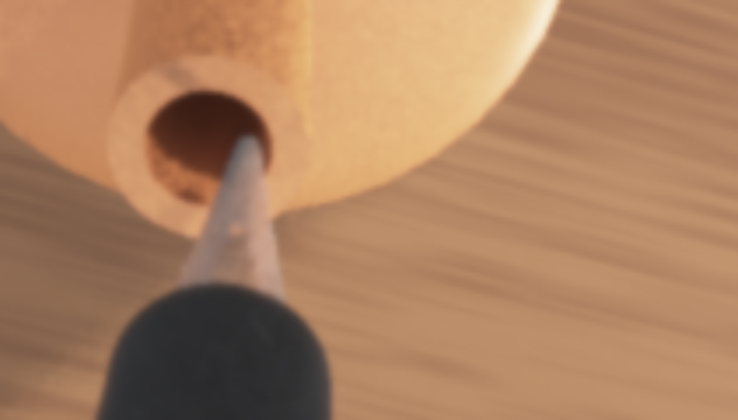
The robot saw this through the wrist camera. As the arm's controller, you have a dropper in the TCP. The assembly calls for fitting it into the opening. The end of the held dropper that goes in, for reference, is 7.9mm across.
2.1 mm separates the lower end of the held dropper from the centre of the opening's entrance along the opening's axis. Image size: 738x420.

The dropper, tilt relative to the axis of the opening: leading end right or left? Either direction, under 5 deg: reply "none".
none
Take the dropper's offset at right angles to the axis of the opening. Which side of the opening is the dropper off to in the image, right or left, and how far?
Right, 2.8 mm
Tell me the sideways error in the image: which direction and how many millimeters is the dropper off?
Right, 2.8 mm
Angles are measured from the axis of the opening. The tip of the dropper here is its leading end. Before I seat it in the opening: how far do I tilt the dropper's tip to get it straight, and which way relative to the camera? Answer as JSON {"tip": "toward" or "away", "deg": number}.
{"tip": "toward", "deg": 10.6}
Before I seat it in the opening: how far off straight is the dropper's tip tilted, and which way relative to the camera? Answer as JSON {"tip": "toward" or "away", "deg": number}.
{"tip": "away", "deg": 10.6}
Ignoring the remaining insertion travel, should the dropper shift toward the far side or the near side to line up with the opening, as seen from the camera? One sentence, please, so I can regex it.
It should shift toward the far side.
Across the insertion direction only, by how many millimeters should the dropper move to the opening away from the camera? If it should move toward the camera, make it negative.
+1.5 mm
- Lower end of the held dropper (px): (248, 147)
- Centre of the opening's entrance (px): (208, 149)
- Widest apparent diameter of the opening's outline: 130 px
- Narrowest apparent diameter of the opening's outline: 116 px
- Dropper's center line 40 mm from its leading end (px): (221, 366)
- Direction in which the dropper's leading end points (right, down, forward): [0.00, -0.42, 0.91]
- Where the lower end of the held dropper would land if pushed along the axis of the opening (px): (248, 133)
